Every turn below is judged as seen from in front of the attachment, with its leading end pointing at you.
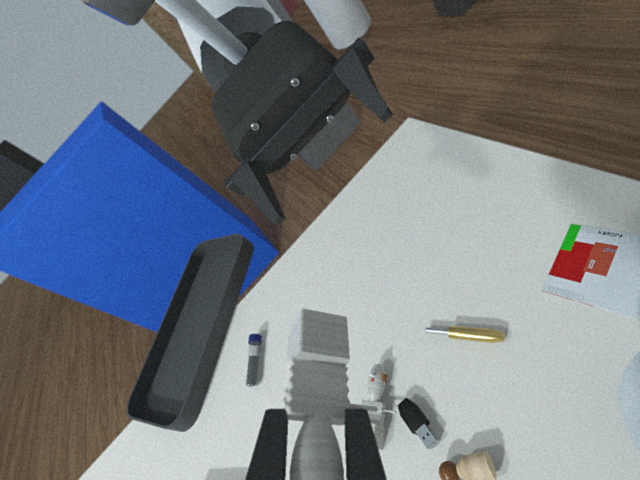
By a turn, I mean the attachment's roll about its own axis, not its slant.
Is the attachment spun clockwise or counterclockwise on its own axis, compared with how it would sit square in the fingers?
counterclockwise
